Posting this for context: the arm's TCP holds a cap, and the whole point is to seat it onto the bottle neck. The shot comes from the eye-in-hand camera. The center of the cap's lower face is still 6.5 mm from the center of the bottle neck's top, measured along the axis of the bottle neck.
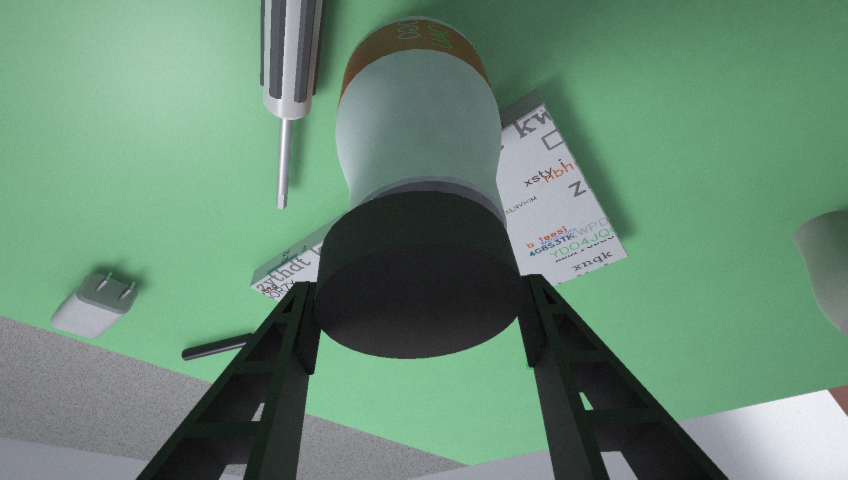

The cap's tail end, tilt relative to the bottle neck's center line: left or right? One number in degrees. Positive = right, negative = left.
1

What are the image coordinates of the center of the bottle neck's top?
x=427, y=241

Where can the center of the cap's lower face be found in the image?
x=416, y=261

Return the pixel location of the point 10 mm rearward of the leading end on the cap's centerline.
x=419, y=292

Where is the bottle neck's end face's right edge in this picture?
x=503, y=235

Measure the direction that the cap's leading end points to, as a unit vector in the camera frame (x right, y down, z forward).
[-0.07, -0.74, 0.67]

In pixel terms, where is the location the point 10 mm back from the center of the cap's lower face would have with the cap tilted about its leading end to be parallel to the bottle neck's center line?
x=418, y=292

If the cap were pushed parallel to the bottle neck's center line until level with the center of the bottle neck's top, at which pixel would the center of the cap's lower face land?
x=415, y=242
